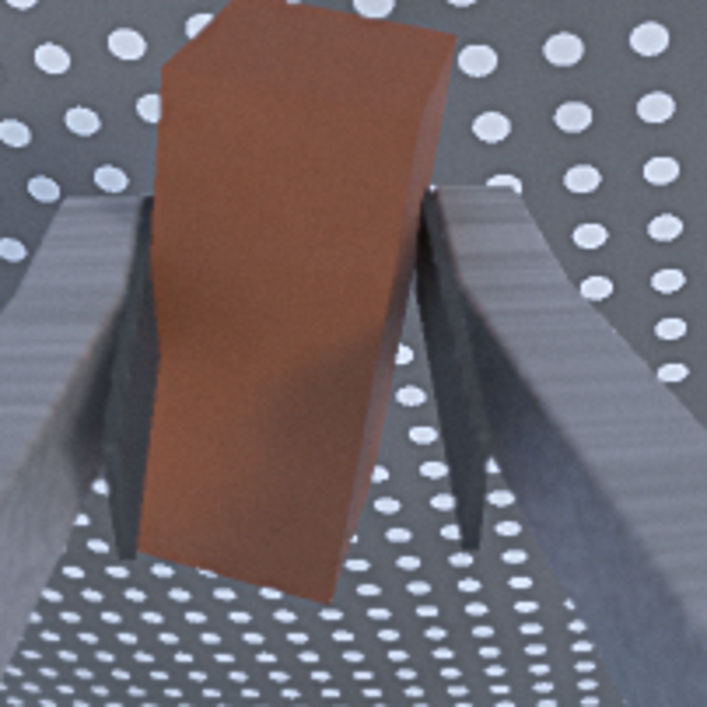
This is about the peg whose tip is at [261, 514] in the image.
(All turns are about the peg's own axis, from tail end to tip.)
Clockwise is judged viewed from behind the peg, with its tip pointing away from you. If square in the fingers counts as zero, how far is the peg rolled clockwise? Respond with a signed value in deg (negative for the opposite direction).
+16
